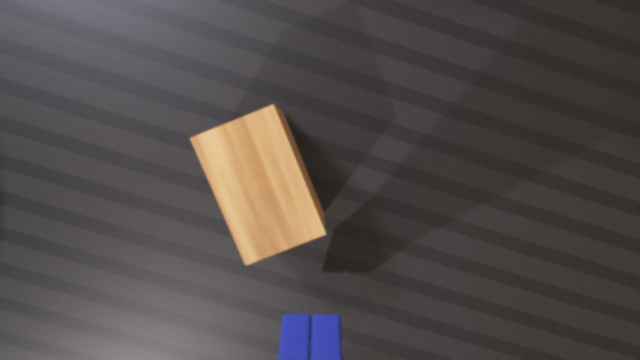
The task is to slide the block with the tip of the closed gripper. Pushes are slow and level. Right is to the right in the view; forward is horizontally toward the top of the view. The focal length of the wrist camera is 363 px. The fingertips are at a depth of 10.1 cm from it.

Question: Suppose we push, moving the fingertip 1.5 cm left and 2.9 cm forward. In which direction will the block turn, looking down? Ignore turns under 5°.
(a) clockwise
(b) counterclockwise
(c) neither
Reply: a

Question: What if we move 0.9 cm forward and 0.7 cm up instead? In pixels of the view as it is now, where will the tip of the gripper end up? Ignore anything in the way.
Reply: (311, 304)

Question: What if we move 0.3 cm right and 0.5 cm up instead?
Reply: (322, 335)

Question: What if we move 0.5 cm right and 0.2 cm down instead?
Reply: (328, 321)
